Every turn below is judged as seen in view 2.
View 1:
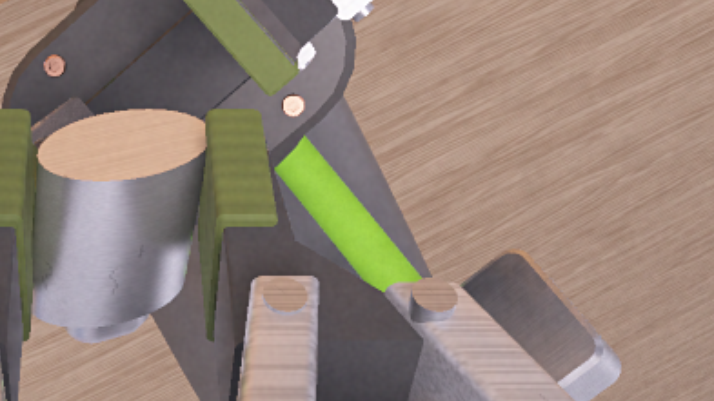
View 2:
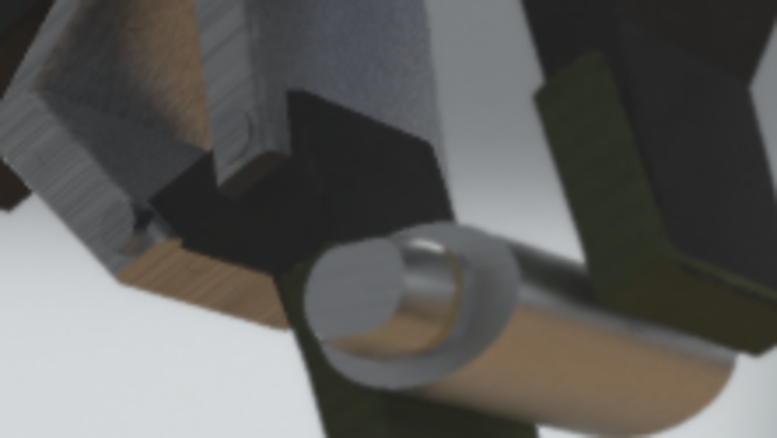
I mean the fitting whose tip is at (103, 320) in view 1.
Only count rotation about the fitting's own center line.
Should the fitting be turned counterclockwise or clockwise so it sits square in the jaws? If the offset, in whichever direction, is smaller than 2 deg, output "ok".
Counterclockwise

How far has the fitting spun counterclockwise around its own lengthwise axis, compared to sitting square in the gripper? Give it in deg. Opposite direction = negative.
-23.9
